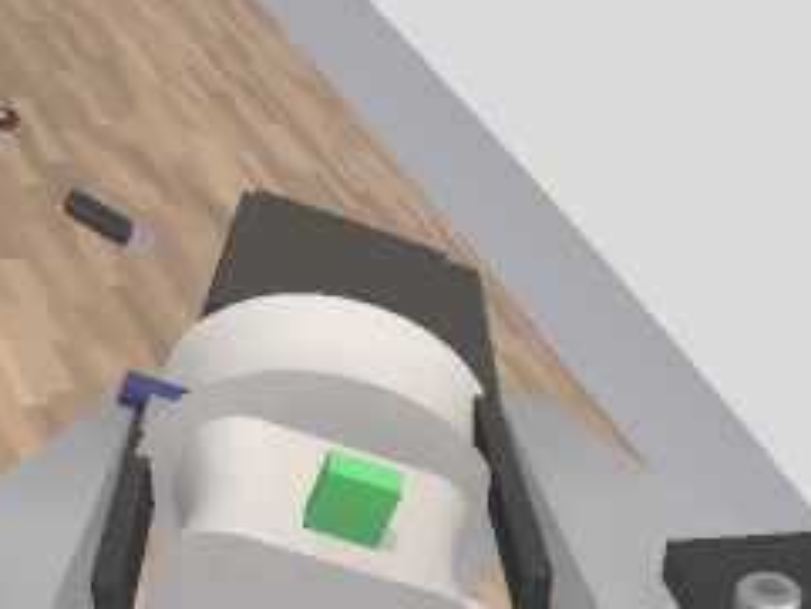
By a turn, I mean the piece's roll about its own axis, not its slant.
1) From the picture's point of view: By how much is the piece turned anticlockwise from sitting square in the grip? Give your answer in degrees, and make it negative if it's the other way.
-20.1

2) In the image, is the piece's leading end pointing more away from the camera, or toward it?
away

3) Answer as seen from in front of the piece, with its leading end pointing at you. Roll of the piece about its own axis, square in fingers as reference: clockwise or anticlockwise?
anticlockwise
